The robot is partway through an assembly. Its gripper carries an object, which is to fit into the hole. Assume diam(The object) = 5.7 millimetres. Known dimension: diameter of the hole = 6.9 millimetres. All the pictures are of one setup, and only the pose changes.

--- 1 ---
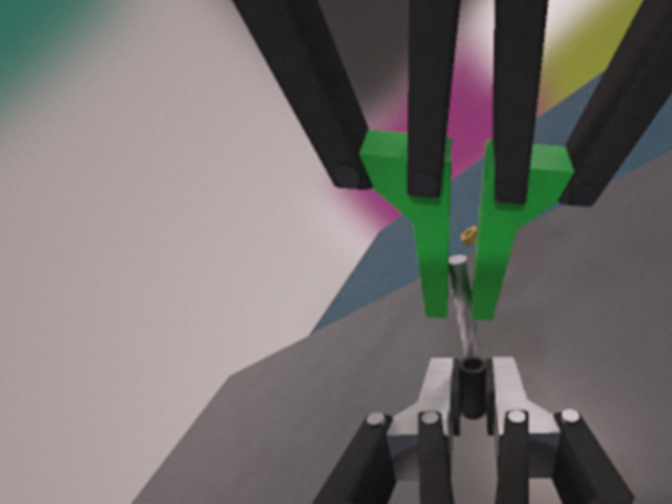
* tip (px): (472, 352)

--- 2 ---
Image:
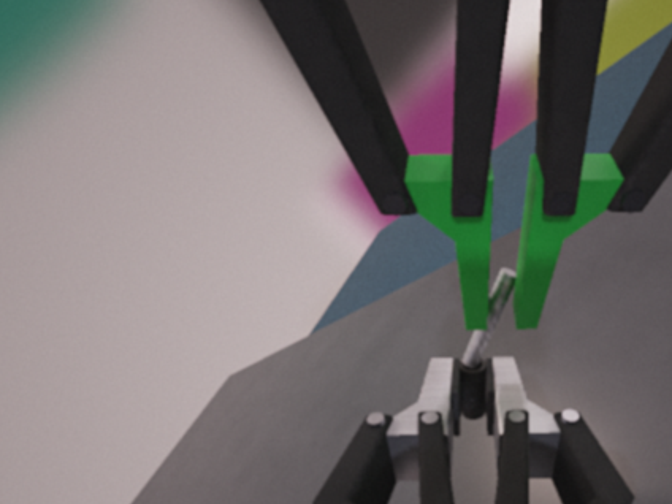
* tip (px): (469, 362)

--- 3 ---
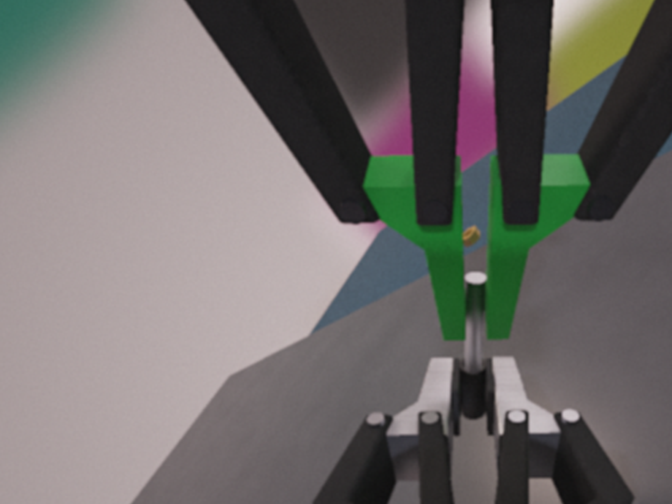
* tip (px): (473, 368)

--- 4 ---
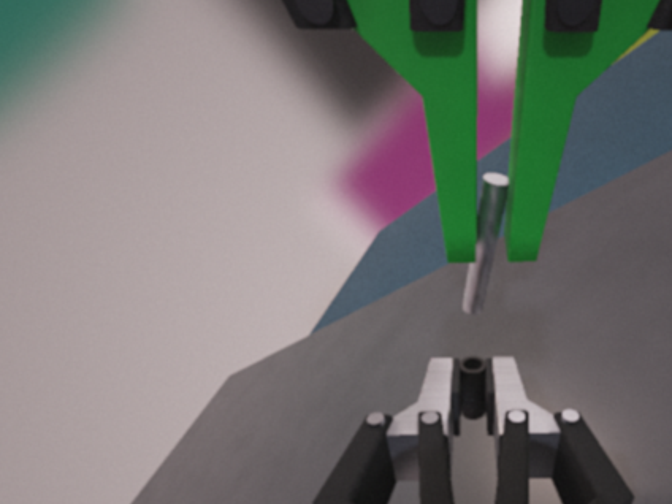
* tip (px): (472, 308)
